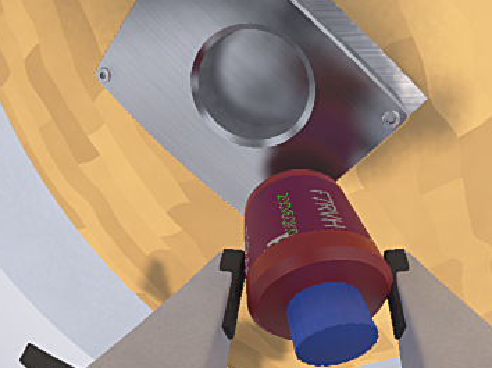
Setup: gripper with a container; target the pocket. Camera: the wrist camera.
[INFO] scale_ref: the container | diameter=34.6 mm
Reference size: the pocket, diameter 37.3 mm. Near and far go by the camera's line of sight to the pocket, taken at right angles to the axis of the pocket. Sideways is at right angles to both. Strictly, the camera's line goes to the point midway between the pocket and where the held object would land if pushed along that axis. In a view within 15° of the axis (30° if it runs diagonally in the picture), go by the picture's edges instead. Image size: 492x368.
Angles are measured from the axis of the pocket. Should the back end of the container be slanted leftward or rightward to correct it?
It should be slanted leftward.

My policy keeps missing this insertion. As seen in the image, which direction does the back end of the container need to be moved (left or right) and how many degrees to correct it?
Left, 12 degrees

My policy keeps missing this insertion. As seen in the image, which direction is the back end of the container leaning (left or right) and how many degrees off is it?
Right, 12 degrees

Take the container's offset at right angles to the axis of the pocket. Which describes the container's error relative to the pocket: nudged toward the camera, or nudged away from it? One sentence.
It's nudged away from the camera.

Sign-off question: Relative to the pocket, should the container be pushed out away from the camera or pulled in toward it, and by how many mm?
In toward the camera, 32.7 mm

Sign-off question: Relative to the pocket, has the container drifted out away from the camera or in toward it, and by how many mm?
Out away from the camera, 32.7 mm

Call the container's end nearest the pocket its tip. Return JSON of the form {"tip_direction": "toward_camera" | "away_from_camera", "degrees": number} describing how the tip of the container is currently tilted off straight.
{"tip_direction": "away_from_camera", "degrees": 11}

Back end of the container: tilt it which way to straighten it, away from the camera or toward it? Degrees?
Away from the camera, 11°

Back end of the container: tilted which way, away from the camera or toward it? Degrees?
Toward the camera, 11°

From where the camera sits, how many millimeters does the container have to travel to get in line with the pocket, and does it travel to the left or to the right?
28.0 mm, to the left
